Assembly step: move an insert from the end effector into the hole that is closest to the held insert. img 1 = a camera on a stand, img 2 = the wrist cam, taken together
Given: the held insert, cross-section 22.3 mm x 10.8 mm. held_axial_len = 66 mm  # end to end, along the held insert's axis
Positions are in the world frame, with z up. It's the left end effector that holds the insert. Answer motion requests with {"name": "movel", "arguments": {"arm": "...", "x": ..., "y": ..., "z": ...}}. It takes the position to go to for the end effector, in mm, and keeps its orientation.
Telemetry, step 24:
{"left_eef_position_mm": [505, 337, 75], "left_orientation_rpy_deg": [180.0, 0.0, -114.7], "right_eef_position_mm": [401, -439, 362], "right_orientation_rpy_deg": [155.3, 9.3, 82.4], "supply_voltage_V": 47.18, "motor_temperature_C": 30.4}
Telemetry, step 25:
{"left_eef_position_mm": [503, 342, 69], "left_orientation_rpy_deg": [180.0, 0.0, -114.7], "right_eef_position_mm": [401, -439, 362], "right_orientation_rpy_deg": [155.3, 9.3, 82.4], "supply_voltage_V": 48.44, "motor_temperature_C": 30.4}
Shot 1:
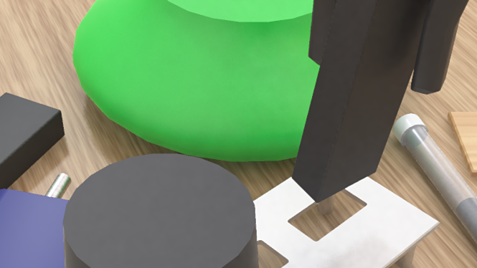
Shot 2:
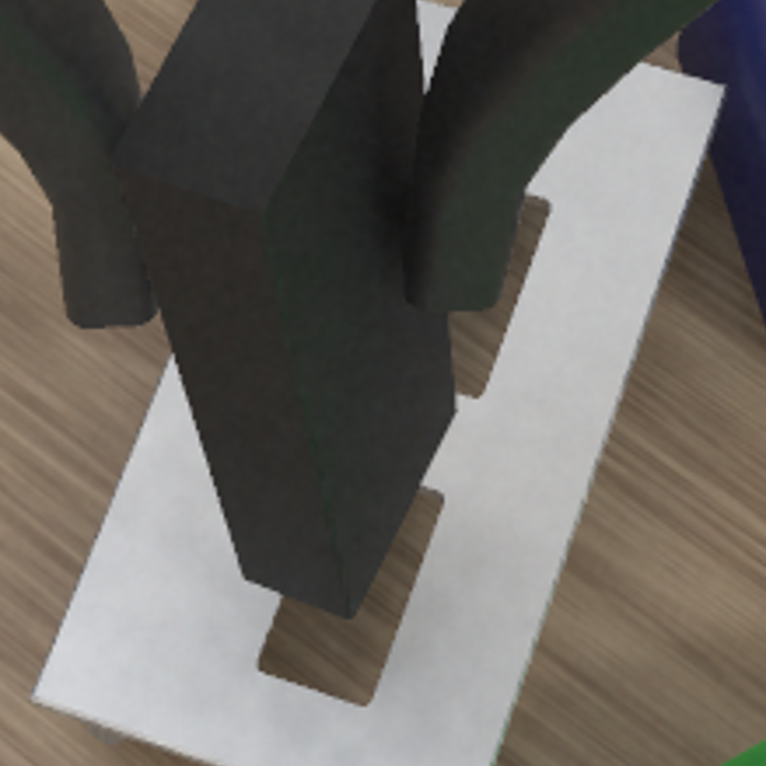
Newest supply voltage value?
48.44 V
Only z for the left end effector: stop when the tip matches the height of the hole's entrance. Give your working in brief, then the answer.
Now at [503, 342, 69]
Move by [0, 0, -16]
x: 503 + 0 = 503
y: 342 + 0 = 342
z: 69 - 16 = 53
=> {"name": "movel", "arguments": {"arm": "left", "x": 503, "y": 342, "z": 53}}
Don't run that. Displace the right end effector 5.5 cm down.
{"name": "movel", "arguments": {"arm": "right", "x": 401, "y": -439, "z": 307}}
